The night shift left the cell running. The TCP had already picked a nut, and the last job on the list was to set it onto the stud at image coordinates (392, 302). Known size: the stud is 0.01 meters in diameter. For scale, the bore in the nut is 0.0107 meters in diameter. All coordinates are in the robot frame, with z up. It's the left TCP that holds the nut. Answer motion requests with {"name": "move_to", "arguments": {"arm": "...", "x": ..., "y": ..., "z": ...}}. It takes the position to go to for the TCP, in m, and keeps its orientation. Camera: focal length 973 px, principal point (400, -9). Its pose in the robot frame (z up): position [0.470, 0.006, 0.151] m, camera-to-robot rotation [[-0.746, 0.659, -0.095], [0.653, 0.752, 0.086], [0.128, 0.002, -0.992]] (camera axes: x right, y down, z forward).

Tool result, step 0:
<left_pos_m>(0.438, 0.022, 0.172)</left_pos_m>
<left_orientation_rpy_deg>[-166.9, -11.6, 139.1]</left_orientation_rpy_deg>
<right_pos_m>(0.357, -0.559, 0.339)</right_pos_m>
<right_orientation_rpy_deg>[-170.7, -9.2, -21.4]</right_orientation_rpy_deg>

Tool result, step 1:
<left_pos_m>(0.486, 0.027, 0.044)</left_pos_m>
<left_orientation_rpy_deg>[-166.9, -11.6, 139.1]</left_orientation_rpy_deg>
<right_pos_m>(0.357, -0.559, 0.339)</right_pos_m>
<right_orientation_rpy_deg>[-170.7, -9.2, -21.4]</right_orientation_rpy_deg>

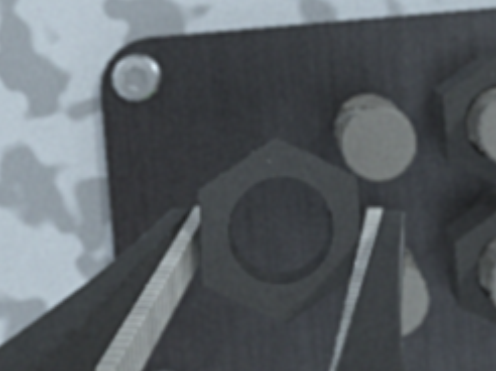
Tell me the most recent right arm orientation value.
[-170.7, -9.2, -21.4]
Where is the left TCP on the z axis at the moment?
0.044
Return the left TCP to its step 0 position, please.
{"name": "move_to", "arguments": {"arm": "left", "x": 0.438, "y": 0.022, "z": 0.172}}
